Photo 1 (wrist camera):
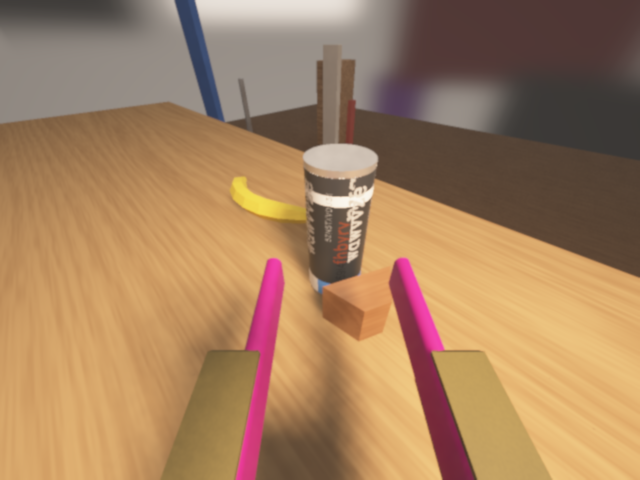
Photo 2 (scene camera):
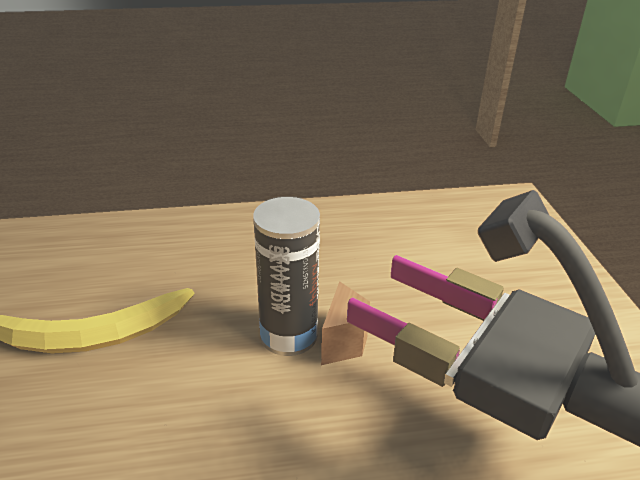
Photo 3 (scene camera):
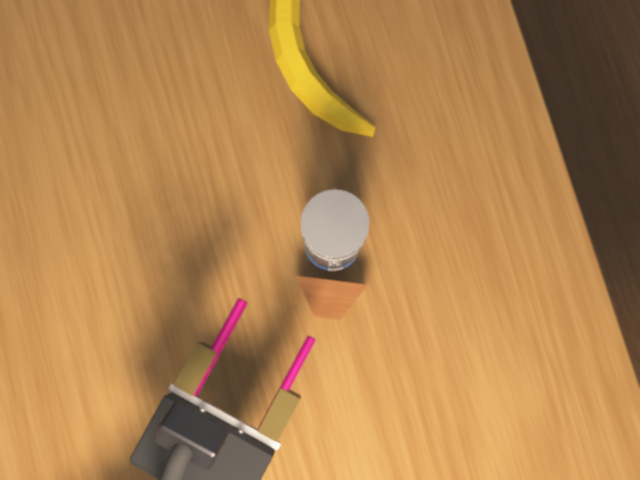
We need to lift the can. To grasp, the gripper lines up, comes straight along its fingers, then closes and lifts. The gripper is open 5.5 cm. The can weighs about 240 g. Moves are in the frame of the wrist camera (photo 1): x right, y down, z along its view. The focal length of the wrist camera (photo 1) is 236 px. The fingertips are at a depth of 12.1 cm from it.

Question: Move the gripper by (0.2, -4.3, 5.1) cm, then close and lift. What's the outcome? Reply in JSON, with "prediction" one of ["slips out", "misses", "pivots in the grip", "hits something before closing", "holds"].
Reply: {"prediction": "slips out"}

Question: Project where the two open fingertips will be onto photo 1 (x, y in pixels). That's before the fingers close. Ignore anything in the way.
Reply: (296, 204) and (371, 203)

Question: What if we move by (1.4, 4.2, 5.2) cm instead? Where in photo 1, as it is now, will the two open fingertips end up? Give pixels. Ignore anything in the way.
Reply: (313, 320) and (388, 320)

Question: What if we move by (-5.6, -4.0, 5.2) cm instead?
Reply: (219, 207) and (293, 207)

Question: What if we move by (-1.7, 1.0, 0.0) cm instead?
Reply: (251, 290) and (358, 290)

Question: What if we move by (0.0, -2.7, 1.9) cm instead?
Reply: (288, 222) and (381, 222)
